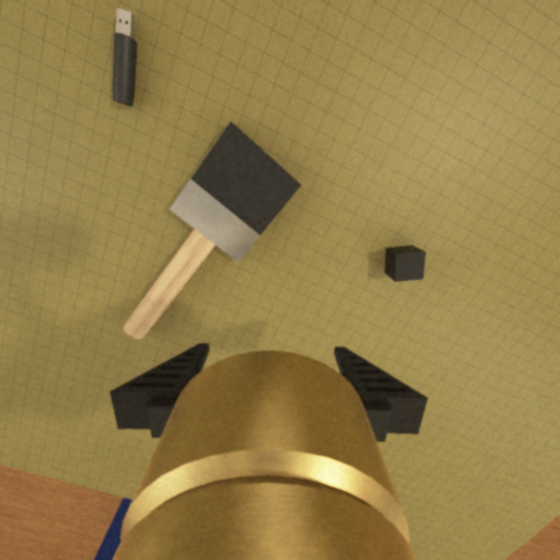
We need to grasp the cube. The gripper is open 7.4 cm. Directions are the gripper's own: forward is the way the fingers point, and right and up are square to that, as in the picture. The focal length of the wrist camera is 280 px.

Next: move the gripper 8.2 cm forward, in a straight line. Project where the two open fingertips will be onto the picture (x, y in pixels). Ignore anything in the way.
(231, 293) and (316, 295)

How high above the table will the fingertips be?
-1.2 cm

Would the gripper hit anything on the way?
Yes

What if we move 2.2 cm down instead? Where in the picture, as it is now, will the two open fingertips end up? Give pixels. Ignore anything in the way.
(211, 376) and (330, 379)

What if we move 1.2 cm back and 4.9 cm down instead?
(209, 425) and (329, 428)

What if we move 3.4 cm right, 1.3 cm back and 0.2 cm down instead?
(266, 364) and (398, 367)

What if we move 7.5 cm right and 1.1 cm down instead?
(333, 364) and (452, 367)
